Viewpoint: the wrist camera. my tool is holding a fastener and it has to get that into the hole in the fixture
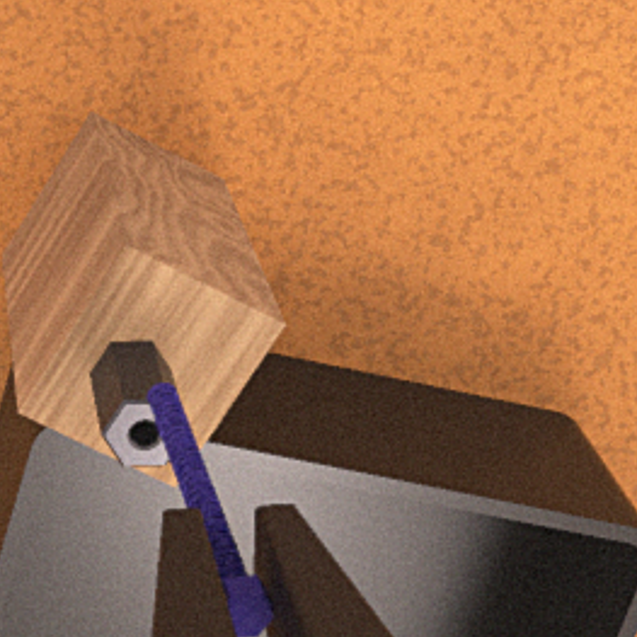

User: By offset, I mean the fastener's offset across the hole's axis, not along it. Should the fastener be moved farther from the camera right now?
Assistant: Yes
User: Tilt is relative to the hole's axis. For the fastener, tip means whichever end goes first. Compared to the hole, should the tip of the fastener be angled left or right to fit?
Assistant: Right.
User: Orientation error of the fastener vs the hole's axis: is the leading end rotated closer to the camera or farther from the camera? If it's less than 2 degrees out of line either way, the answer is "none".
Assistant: Closer
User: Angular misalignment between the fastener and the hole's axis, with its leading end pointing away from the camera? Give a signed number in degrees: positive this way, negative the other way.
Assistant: -10.1
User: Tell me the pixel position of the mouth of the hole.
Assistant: (145, 435)
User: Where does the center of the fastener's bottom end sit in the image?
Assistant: (161, 393)
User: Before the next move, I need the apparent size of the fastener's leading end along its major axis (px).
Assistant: 30
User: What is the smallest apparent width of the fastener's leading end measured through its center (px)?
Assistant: 23
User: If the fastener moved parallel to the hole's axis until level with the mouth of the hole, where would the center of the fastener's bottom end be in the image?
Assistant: (124, 249)
